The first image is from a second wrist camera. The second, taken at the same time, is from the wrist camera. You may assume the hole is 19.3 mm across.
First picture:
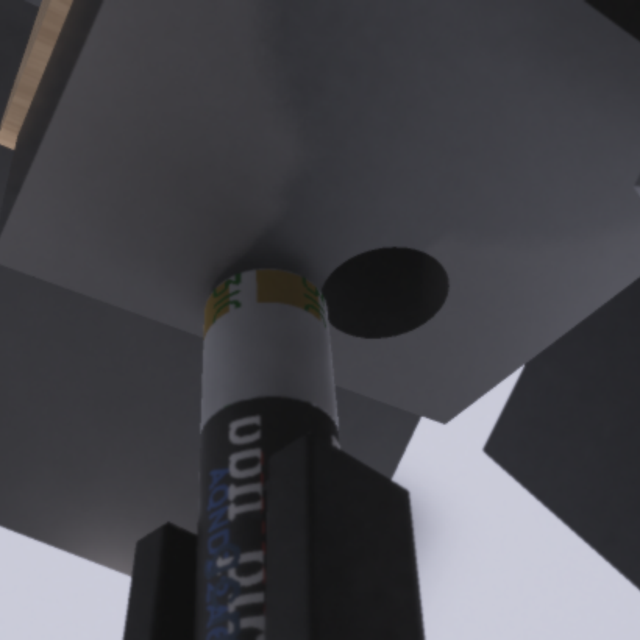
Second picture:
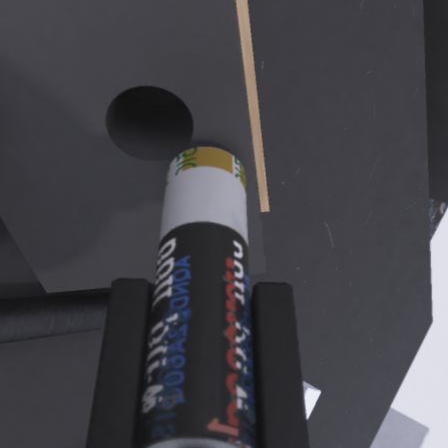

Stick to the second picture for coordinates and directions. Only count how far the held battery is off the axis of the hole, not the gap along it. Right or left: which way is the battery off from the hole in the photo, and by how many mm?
Right, 14 mm
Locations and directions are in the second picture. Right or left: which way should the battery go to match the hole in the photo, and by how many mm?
Left, 14 mm
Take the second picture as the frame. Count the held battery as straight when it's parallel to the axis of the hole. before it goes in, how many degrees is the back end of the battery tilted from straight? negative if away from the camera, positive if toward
-2°
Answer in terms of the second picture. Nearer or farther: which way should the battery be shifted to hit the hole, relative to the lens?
Nearer
